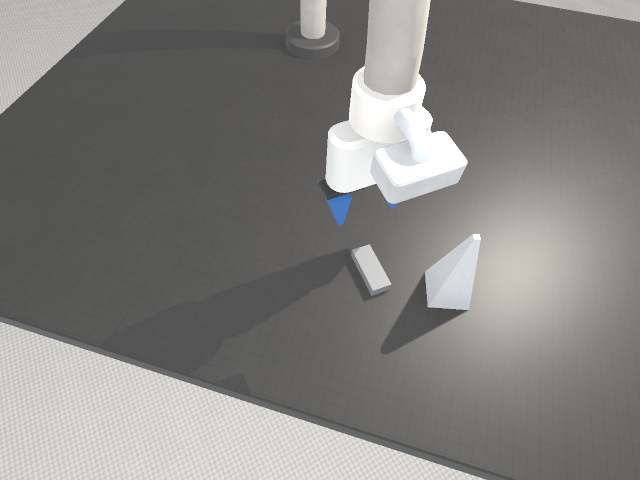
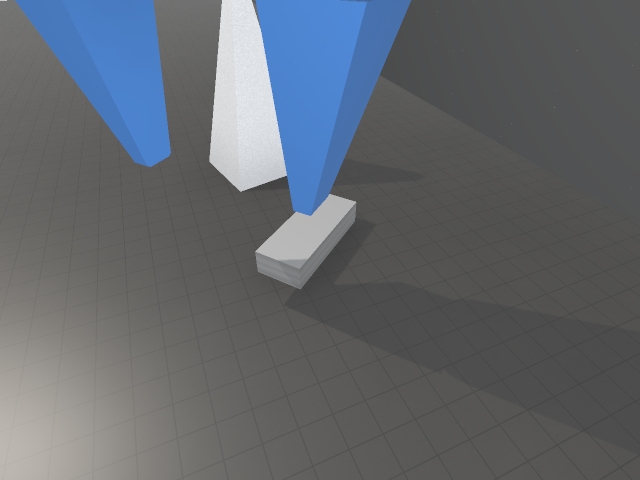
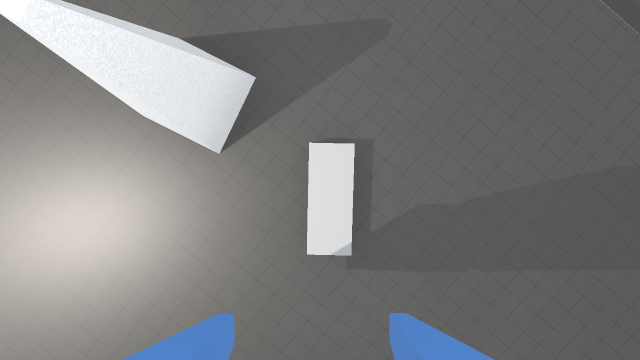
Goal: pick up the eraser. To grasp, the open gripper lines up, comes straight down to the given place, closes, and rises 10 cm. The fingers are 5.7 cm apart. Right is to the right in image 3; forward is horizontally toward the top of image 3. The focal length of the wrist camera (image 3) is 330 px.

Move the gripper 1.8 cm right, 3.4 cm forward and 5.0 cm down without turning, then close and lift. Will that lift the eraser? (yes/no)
yes

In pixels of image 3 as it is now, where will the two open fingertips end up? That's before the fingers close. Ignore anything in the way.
(294, 213) and (406, 212)

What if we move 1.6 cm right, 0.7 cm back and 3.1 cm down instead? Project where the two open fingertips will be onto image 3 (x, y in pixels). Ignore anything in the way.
(286, 309) and (410, 308)

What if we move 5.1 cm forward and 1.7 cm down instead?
(243, 186) and (382, 185)

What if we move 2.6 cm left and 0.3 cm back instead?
(164, 334) and (318, 333)
